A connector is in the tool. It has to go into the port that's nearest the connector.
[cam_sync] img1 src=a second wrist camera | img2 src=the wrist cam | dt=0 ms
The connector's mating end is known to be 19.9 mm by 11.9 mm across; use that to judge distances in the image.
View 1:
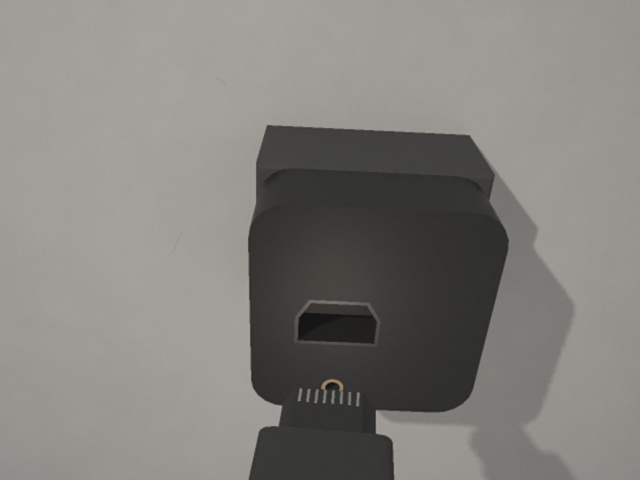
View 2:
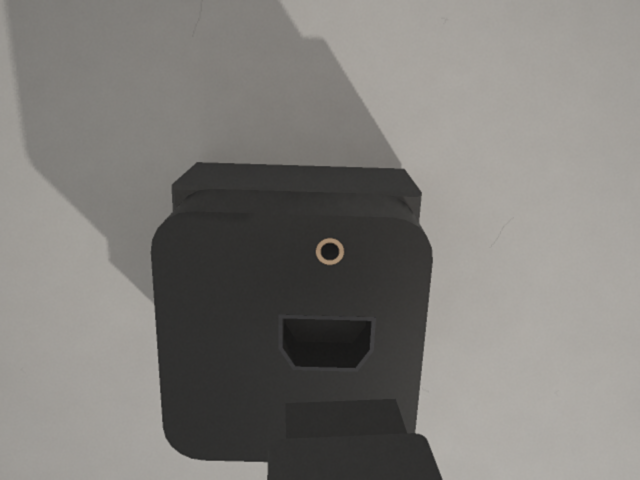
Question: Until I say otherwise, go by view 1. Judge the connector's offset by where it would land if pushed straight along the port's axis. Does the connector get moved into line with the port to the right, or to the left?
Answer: right
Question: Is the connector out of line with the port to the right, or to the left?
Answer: left
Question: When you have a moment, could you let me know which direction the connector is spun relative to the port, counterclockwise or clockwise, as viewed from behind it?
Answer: Counterclockwise
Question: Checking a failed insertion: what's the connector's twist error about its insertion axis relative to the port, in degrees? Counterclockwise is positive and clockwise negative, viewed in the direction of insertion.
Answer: 2°
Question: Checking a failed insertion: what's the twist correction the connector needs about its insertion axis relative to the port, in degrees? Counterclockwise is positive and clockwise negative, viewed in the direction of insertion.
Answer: -2°
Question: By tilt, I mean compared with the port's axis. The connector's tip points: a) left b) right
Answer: b
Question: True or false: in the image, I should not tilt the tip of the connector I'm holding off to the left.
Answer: False
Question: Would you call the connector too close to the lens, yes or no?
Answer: Yes
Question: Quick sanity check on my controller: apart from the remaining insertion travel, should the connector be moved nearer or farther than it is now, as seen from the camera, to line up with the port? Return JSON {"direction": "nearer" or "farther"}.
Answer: {"direction": "farther"}
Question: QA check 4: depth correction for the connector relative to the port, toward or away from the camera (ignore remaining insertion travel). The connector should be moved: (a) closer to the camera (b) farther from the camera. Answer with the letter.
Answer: b
